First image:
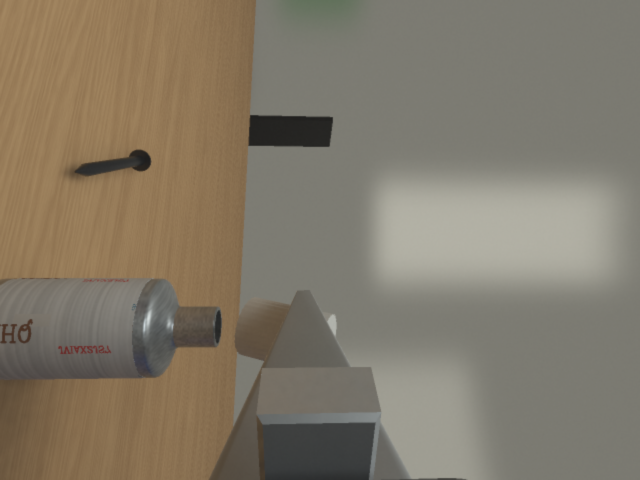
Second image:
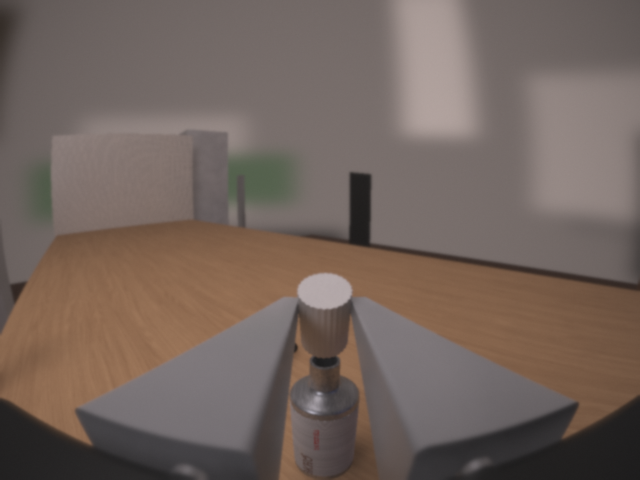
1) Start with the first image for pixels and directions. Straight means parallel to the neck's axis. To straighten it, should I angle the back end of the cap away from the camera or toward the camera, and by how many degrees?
Away from the camera, 17.8 degrees
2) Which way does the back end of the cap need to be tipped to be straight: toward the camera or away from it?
The back end needs to be tipped away from the camera.
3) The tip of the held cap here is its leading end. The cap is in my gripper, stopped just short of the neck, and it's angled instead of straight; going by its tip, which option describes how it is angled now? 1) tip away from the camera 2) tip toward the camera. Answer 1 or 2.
1
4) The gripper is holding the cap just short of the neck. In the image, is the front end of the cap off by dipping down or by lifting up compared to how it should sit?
up
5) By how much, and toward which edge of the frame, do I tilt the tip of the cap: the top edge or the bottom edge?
12.4° toward the bottom edge
